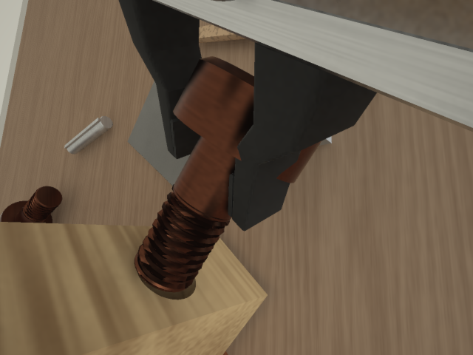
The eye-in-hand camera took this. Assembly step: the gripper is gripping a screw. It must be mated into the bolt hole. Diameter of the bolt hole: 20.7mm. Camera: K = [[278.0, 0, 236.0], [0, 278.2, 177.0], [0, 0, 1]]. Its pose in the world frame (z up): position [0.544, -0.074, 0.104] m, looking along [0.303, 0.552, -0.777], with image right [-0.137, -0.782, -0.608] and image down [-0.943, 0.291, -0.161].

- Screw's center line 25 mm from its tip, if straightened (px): (202,205)
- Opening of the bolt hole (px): (167,273)
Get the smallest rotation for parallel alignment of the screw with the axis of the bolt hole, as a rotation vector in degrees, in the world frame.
[0, 0, -2]
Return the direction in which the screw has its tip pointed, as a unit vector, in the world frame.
[-0.65, 0.76, 0.00]
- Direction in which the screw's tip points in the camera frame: [-0.50, 0.84, 0.22]
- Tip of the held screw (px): (163,269)
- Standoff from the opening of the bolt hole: 1.9 mm
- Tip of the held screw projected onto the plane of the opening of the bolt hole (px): (160,274)
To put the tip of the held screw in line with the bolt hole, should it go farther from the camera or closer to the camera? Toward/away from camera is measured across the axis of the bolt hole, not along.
Farther
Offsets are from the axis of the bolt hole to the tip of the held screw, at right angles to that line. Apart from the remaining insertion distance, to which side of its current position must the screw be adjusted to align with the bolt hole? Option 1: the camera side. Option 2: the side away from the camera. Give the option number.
2
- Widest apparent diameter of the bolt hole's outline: 65 px
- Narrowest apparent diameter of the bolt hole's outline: 42 px
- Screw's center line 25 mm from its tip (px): (201,204)
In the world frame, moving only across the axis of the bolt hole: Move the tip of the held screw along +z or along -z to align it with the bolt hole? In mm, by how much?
2.7 mm -z
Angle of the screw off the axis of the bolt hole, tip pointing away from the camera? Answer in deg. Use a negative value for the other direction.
-1
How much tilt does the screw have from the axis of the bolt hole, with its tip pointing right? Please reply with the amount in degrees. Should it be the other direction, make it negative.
+1
